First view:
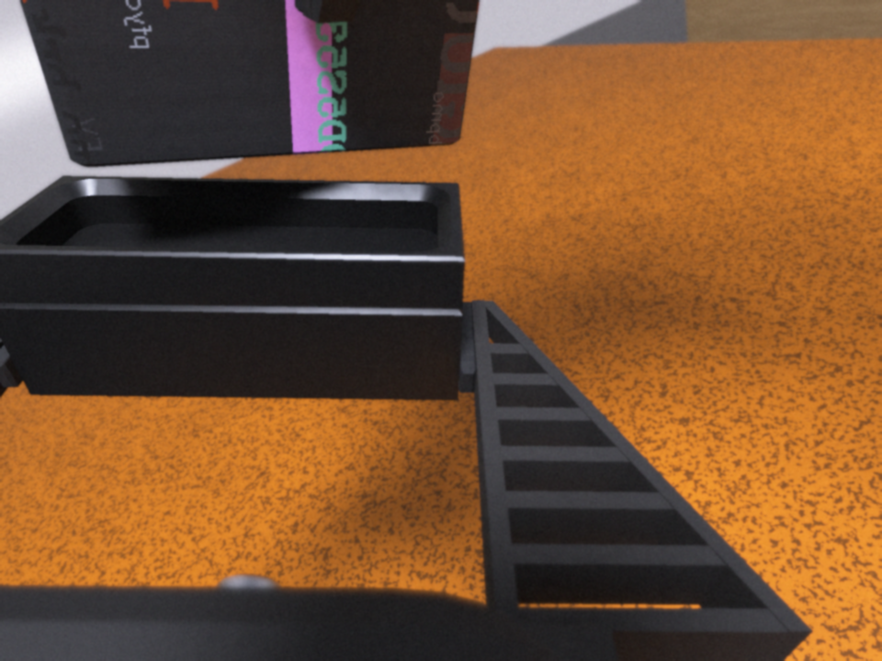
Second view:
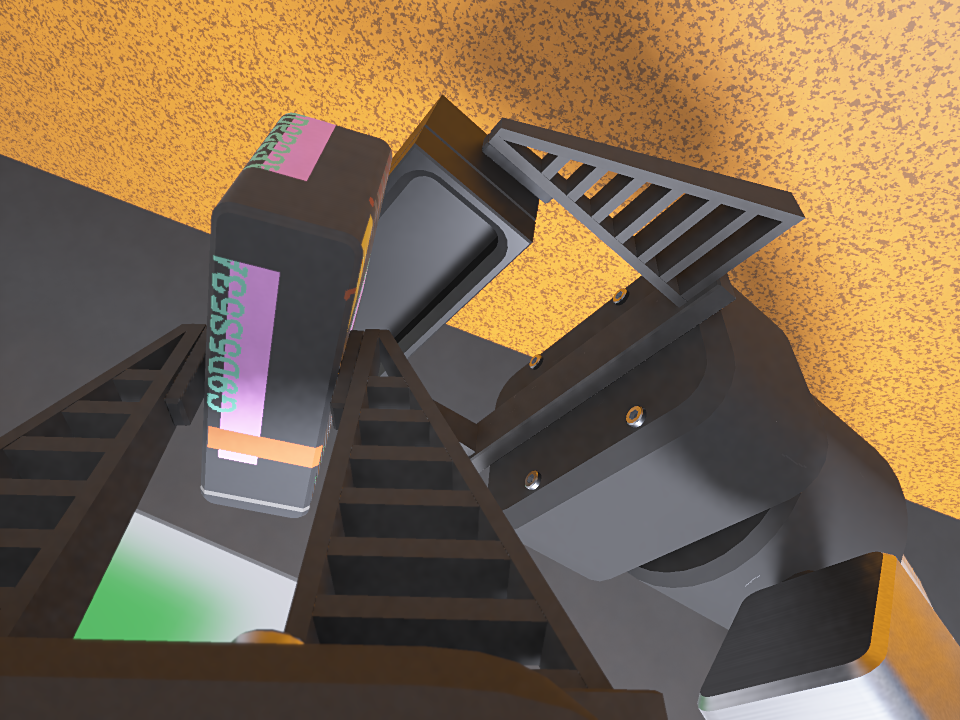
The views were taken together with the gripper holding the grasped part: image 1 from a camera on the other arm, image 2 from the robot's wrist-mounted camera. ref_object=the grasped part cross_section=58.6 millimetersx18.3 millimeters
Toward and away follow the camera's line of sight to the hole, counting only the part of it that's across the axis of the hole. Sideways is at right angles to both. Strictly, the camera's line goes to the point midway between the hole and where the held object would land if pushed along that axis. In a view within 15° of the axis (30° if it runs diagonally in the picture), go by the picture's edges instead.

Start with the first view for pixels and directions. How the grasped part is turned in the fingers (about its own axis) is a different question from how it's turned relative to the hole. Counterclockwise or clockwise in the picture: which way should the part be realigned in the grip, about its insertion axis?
counterclockwise
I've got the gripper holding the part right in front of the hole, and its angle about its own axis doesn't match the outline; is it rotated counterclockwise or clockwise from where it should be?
It's rotated 23° counterclockwise from where it should be.
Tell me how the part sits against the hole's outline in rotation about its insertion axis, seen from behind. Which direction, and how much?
Counterclockwise, 23 degrees
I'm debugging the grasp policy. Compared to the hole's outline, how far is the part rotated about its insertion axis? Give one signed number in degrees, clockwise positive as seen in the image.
-23°
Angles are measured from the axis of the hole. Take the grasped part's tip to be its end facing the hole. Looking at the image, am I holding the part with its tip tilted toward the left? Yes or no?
Yes
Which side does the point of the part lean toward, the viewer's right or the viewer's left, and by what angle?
The viewer's left, 4°
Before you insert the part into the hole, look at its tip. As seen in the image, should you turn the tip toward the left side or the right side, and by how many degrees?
The right side, 4 degrees
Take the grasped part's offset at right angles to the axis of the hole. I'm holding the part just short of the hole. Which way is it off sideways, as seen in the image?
Right.
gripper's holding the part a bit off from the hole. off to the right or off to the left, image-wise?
to the right
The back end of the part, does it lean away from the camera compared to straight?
No
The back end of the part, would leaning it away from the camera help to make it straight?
Yes
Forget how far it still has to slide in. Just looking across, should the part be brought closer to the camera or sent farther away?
closer
